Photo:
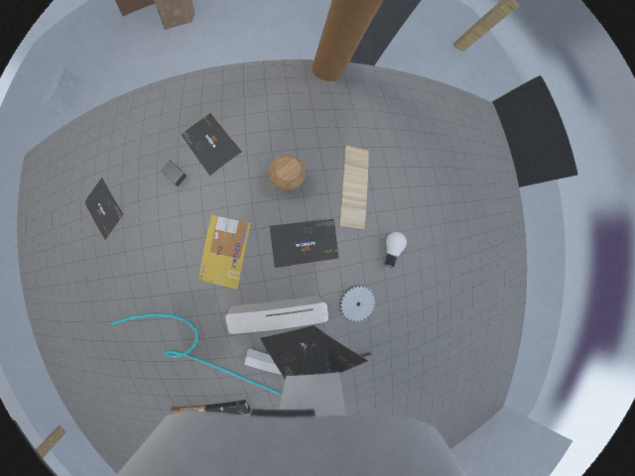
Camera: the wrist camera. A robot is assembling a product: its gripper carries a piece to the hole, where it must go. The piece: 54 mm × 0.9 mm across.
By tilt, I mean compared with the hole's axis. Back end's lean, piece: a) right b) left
a
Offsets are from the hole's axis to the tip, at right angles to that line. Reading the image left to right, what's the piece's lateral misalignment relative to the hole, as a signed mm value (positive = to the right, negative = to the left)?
-7 mm
